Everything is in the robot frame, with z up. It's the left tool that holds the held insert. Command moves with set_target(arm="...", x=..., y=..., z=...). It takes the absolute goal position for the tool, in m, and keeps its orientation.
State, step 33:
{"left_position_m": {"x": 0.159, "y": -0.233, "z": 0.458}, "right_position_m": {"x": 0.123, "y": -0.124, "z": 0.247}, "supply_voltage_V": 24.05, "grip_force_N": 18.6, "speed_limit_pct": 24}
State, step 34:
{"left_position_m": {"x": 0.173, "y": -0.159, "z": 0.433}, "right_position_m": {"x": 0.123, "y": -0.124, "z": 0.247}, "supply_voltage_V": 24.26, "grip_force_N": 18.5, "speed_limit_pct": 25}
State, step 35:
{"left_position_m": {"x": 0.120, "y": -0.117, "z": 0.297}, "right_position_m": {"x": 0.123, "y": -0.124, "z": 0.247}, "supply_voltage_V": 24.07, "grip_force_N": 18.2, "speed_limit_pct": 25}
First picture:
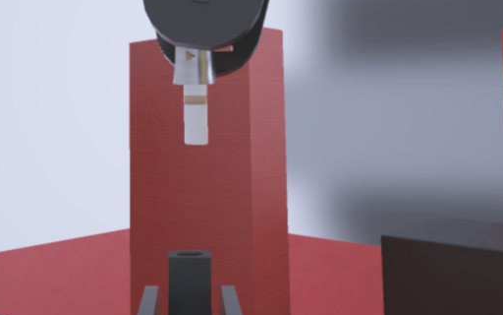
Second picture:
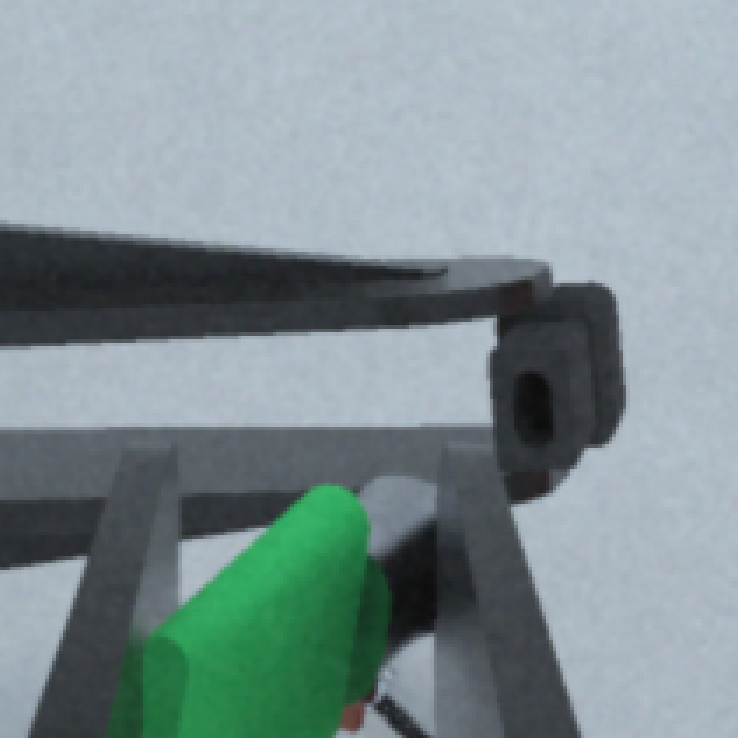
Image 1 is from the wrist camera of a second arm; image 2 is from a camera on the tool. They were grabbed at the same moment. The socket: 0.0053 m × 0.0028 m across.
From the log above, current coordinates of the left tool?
{"x": 0.120, "y": -0.117, "z": 0.297}
